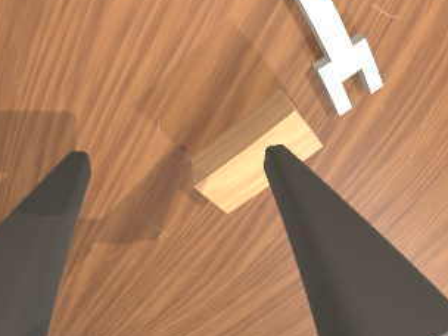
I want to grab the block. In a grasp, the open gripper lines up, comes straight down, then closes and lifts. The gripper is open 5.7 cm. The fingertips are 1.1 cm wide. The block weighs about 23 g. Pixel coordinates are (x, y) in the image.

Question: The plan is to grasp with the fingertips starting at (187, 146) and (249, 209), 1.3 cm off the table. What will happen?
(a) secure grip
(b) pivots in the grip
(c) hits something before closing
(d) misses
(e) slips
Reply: a
